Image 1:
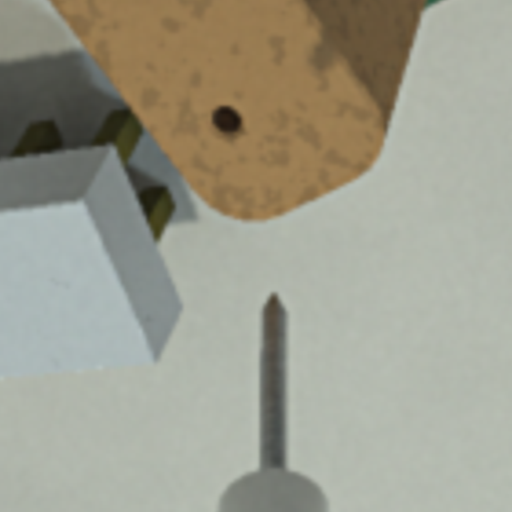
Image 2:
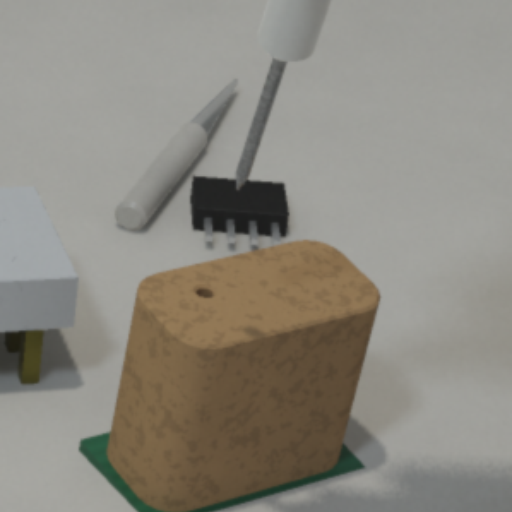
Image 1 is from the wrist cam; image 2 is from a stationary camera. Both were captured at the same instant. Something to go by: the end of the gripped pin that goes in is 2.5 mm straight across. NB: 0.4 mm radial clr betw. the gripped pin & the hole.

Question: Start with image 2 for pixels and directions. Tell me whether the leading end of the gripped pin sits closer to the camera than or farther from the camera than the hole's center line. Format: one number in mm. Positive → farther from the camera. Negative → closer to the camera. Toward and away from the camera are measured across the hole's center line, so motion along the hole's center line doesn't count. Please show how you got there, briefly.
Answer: Image 2: leading end at (237, 189), hole at (205, 290)
Image 1: leading end at (273, 293), hole at (225, 122)
Let g be the gap along the axis, d the offset away from image 2's camera, and s the offset to the right in image 2
s ≈ 1.9 mm
In image 2 it looks 18.3 mm out along the axis: 0.82 g + 0.57 d = 18.3
In image 1 it looks 10.2 mm across the axis (right is positive): -0.97 d - 0.25 s = 10.2
Solving: g = 30.0 mm, d = -11.0 mm
Answer: -11.0
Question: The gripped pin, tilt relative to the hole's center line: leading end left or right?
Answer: Left
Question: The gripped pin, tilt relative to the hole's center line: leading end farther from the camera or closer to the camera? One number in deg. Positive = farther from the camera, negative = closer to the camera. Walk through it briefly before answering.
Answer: If it were straight, the gripped pin would be seen about 58° from end-on
It's seen about 47° from end-on
Its rear end leans 58 - 47 = 11° closer to the camera, so its leading end points farther from the camera
Answer: 11
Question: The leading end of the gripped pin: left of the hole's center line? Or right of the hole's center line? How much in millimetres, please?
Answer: Right, 1.9 mm
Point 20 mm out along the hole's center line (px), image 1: (183, 229)
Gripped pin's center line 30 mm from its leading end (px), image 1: (273, 482)
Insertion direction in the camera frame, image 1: [0.19, -0.70, 0.68]
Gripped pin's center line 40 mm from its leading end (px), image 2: (294, 15)
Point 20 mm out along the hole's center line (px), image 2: (224, 201)
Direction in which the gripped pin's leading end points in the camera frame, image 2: [-0.17, 0.68, 0.71]
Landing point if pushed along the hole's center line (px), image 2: (208, 327)
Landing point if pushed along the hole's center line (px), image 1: (329, 125)
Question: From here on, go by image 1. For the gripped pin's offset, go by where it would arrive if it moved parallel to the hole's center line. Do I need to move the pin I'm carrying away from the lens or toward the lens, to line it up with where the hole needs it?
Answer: I need to move it away from the lens.
